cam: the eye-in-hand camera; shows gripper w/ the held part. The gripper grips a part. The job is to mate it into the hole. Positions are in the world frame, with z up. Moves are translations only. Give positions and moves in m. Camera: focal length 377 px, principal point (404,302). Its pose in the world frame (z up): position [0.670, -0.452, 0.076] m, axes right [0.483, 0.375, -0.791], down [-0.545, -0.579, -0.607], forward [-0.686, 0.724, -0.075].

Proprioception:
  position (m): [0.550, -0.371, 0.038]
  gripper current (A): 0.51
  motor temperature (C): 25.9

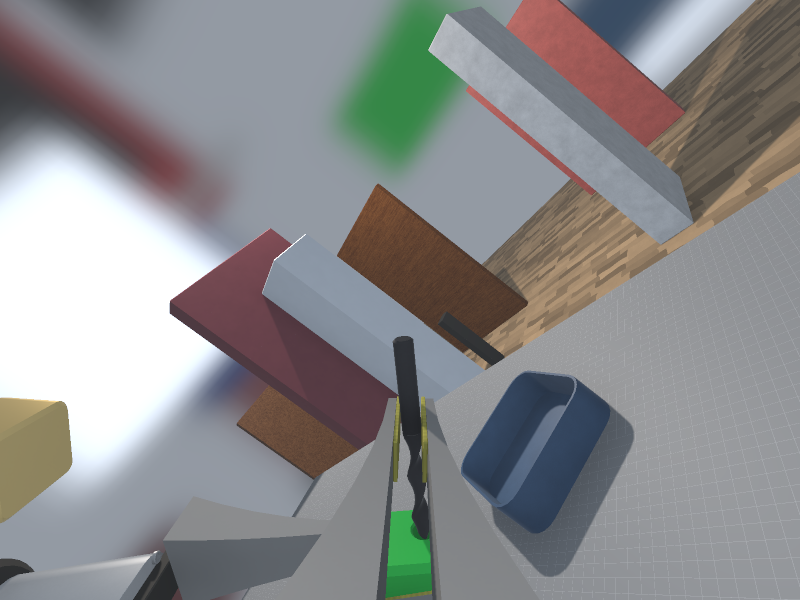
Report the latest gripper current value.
0.51 A
